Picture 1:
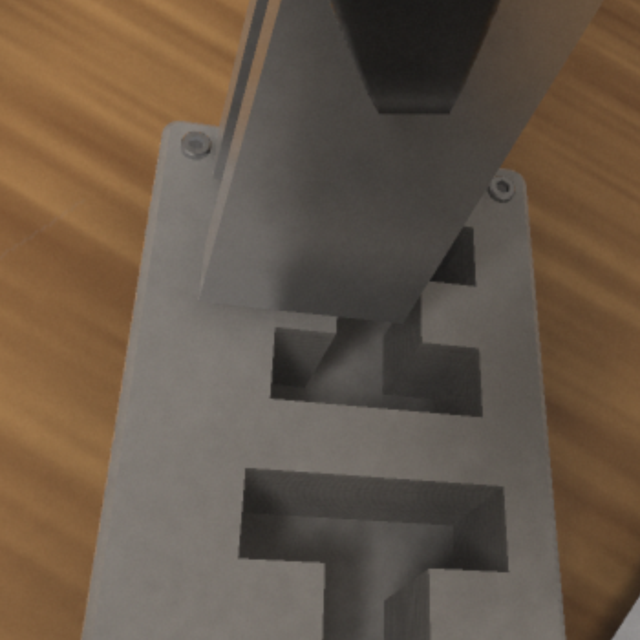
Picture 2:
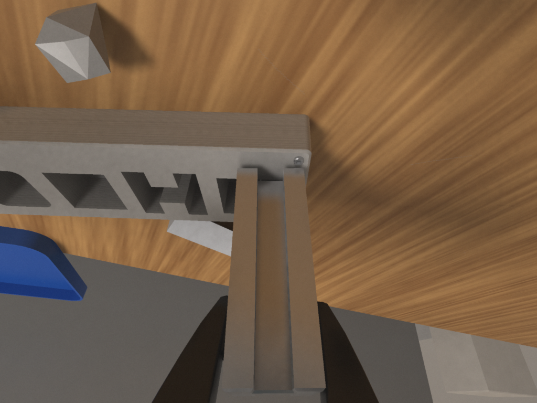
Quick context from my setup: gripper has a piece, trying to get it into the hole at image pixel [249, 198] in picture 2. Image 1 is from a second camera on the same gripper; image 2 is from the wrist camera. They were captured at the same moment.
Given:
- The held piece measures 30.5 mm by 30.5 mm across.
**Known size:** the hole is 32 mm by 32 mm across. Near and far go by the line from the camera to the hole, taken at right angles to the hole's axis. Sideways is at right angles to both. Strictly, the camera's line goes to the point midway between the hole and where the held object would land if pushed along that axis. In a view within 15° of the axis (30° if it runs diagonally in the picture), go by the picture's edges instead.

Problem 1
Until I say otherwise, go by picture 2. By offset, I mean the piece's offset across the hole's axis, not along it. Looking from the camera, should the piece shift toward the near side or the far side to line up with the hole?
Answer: Far side
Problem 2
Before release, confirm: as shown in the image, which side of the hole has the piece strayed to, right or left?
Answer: Right
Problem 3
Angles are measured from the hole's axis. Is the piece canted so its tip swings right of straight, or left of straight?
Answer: Left
